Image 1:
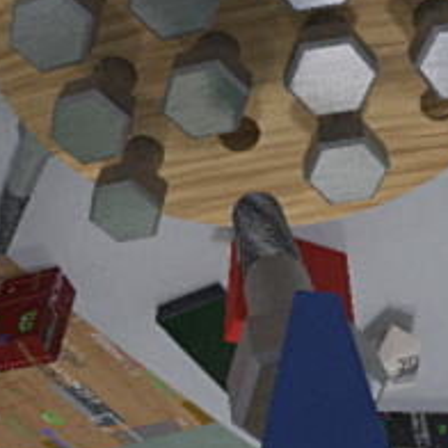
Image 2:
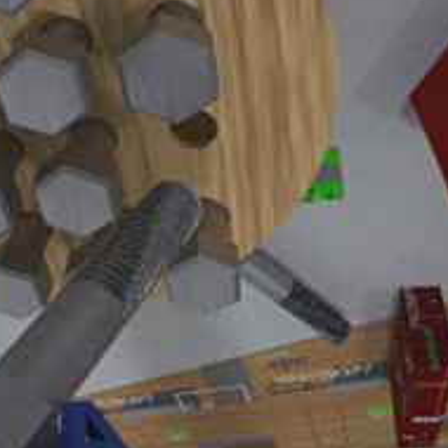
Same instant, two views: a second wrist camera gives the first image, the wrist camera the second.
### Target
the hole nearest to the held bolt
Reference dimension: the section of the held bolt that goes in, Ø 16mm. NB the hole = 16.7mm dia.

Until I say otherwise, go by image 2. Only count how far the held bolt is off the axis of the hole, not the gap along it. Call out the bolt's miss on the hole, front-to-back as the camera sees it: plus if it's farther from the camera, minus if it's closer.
-8.9 mm

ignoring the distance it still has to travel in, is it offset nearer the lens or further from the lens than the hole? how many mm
nearer the lens, 8.9 mm

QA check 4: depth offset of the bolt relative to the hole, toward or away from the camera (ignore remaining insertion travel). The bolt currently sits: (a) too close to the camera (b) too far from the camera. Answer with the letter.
a

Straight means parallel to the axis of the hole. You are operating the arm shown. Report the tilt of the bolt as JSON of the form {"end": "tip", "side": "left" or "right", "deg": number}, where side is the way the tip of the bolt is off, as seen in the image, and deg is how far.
{"end": "tip", "side": "right", "deg": 18}

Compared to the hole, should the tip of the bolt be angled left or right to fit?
Left.

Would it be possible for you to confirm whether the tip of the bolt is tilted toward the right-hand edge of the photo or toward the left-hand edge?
It is tilted toward the right-hand edge.

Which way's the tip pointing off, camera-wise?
Away from the camera.

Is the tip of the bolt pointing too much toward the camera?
No

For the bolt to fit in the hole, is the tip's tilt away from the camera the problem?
Yes

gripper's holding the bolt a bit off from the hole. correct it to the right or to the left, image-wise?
to the right

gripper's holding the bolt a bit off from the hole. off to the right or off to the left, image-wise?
to the left
